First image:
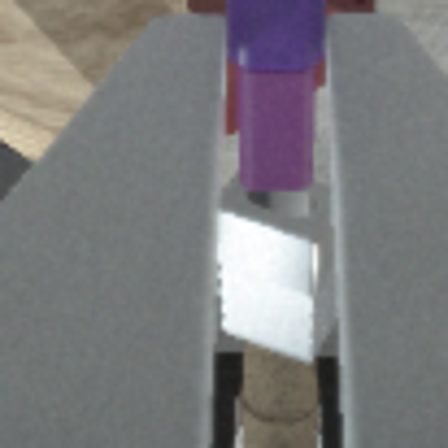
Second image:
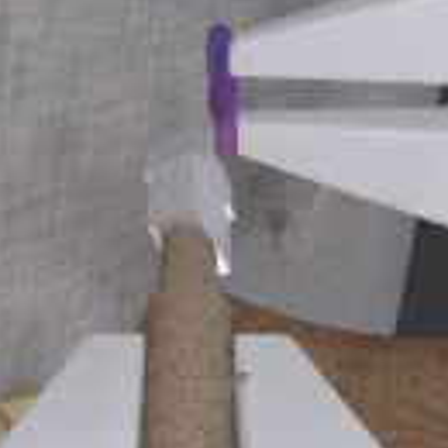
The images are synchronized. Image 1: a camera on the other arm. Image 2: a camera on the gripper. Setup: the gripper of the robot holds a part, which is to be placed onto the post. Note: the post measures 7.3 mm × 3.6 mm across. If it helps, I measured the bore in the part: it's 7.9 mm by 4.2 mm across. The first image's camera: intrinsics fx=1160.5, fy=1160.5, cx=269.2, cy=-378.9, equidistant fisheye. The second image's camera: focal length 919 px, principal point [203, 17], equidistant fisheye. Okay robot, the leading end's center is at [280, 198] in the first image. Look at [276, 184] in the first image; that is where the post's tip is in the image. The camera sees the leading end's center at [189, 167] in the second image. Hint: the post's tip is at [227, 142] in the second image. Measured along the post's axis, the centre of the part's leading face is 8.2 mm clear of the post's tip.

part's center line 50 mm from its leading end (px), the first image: [279, 439]
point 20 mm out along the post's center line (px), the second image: [231, 203]
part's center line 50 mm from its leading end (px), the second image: [189, 377]
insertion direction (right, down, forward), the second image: [-0.01, -0.31, 0.95]
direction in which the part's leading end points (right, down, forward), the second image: [-0.01, -0.31, 0.95]
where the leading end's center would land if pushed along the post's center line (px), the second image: [190, 144]
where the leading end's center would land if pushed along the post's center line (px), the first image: [280, 145]

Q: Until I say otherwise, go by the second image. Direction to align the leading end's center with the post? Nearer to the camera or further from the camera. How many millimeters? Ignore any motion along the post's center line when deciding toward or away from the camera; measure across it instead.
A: nearer, 0.1 mm

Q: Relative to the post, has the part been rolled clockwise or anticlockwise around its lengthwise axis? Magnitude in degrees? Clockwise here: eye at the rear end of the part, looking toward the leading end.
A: anticlockwise, 27 deg

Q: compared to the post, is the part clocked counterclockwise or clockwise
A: counterclockwise

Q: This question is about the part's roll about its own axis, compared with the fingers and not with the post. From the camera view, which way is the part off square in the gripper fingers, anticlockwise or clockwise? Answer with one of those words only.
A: anticlockwise

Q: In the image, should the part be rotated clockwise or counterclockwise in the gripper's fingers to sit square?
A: clockwise

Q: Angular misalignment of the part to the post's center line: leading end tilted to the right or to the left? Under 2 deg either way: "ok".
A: ok
